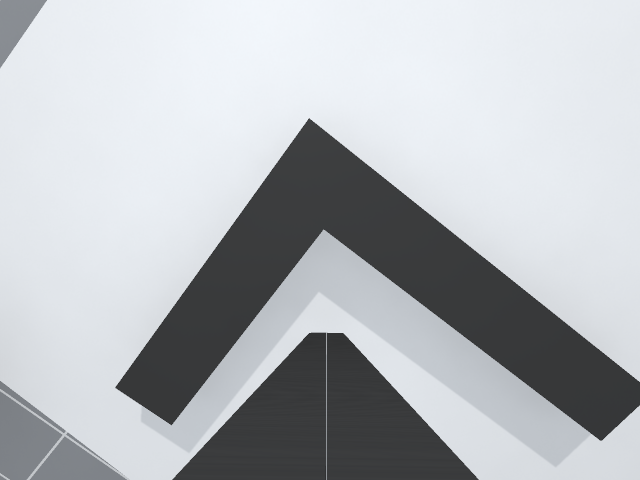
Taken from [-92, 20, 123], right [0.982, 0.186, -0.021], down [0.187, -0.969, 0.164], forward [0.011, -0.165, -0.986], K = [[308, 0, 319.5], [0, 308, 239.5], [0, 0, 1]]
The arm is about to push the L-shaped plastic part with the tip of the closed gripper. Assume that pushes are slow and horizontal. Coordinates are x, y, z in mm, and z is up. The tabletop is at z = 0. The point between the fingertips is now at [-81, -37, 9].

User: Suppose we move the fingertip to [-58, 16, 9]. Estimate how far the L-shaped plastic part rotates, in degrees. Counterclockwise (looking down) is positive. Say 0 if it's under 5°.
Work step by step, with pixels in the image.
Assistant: The push goes from [326, 337] to [415, 218].
In the image, it goes mostly up.
The center of mass is at [365, 291].
The push's line passes through the center of mass.
Pushing up, through the center of mass, slides it with almost no turn.
Answer: 0
